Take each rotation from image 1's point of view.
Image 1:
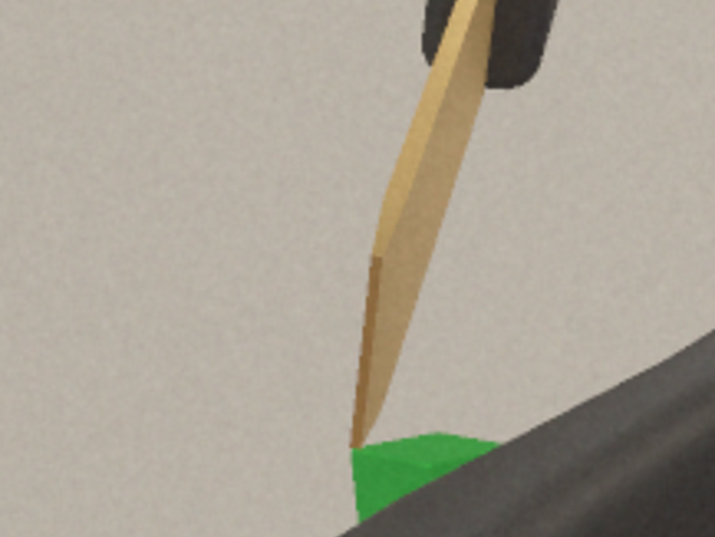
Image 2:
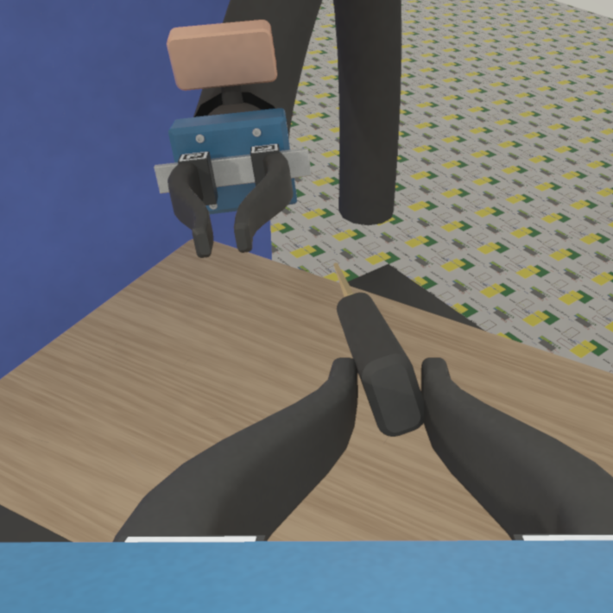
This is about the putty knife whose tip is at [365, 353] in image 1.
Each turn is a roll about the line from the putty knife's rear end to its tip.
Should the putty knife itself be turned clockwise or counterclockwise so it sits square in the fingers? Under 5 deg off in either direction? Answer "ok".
counterclockwise

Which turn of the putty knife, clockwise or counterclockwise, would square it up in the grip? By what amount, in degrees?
counterclockwise, 17 deg
